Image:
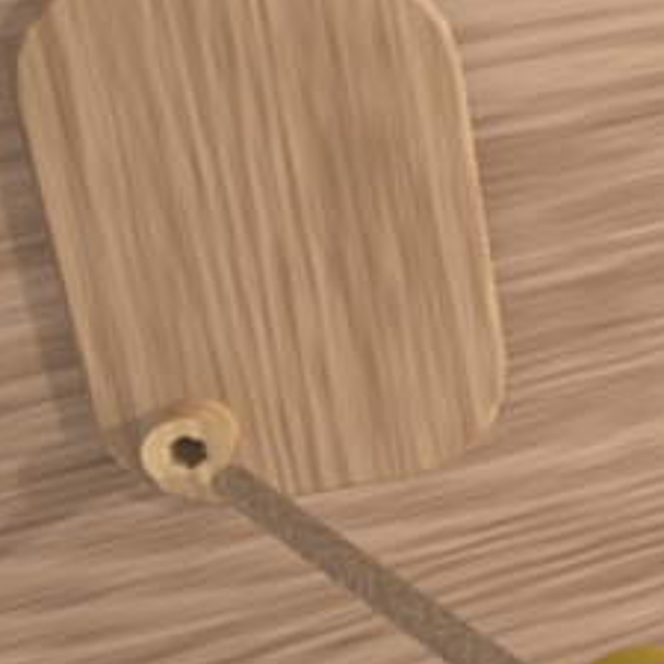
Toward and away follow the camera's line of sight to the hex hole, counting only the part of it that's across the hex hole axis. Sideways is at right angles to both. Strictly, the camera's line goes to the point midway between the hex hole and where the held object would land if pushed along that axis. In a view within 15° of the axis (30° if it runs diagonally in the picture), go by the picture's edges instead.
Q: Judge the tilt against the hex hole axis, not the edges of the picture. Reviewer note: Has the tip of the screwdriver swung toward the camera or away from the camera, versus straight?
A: The tip has swung 15.6° away from the camera.
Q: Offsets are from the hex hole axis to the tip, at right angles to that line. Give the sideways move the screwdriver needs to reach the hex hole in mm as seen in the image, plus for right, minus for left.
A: -4.3 mm
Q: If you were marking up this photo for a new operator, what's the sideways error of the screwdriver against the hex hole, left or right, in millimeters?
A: Right, 4.3 mm
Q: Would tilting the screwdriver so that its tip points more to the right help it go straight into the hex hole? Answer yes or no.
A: yes
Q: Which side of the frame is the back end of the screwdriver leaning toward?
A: Right
